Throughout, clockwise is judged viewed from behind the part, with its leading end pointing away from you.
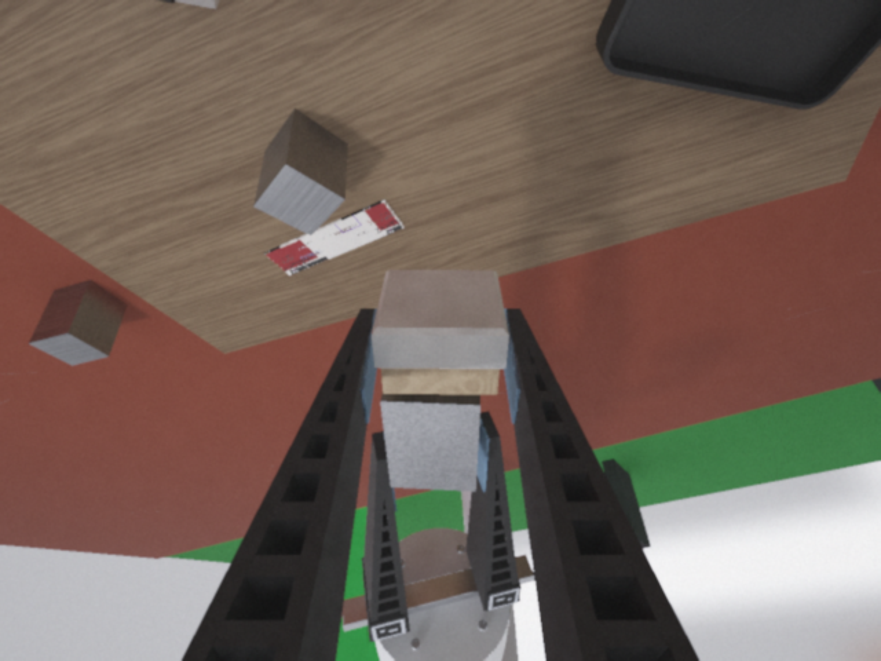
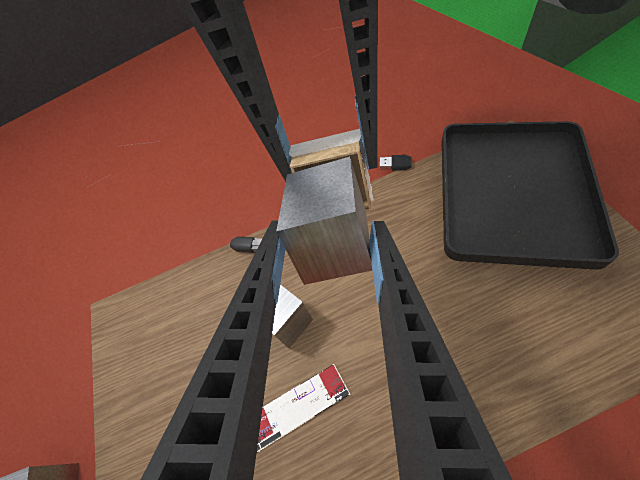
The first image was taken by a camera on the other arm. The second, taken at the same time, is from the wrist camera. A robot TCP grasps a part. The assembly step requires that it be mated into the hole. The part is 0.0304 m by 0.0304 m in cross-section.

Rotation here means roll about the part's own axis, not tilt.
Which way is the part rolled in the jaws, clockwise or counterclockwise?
Counterclockwise
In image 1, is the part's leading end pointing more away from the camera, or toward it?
Toward
